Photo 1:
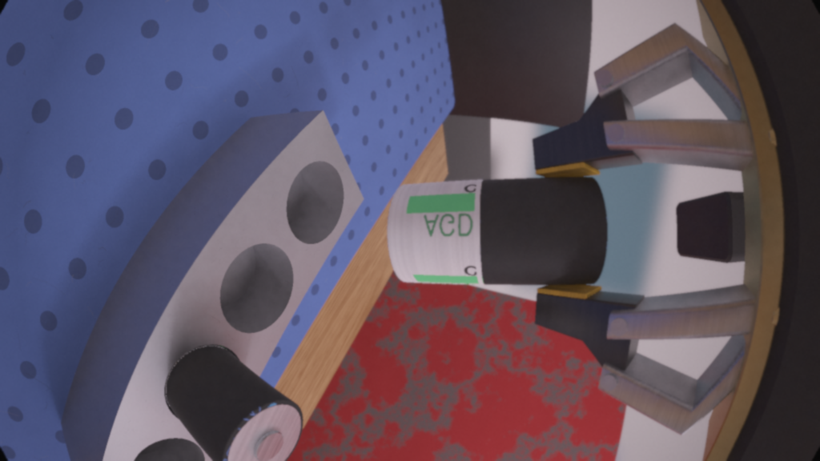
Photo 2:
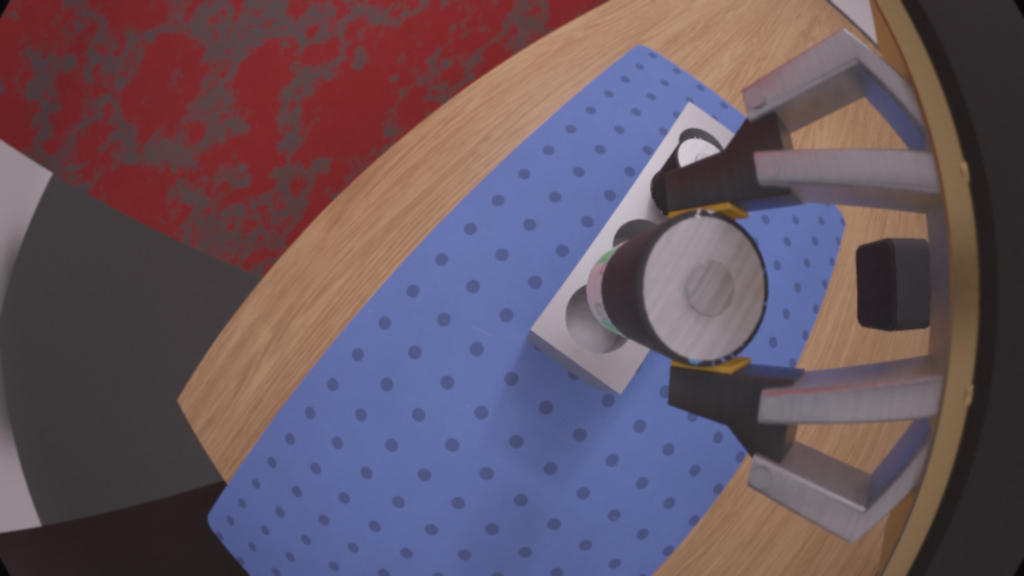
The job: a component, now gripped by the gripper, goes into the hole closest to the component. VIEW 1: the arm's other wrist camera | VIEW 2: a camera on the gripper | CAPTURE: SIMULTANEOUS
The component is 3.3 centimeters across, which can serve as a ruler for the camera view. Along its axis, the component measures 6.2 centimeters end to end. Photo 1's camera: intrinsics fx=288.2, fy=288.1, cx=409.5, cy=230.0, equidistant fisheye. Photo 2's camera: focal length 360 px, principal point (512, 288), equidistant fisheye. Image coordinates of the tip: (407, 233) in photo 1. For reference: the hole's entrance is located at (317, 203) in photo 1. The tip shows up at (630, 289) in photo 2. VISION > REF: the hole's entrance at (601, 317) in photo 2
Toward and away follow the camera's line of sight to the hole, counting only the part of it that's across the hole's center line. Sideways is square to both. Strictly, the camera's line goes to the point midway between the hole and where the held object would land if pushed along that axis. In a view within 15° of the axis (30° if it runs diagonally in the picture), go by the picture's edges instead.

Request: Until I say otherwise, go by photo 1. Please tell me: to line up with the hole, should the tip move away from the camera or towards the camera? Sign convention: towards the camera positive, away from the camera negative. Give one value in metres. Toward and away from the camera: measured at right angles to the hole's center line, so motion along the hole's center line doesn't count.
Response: -0.0003
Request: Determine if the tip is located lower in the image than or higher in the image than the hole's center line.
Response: Lower
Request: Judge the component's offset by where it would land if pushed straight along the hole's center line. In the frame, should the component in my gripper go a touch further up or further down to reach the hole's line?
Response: up
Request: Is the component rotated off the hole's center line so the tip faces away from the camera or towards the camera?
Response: Towards
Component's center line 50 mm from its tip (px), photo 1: (559, 231)
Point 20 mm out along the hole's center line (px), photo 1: (356, 210)
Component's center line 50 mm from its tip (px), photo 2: (687, 288)
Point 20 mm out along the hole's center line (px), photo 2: (612, 310)
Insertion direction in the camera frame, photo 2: [-0.01, 0.22, 0.98]
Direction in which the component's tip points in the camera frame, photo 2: [0.05, 0.01, 1.00]
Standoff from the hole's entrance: 0.0424 m
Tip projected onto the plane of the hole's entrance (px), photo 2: (601, 308)
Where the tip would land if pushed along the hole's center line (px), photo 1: (315, 212)
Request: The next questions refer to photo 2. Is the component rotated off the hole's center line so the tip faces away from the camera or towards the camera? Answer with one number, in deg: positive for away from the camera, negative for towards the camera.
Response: 9
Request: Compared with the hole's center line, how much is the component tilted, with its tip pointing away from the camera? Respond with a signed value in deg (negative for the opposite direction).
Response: 9
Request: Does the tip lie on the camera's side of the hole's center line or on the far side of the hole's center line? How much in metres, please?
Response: Far side, 0.0025 m
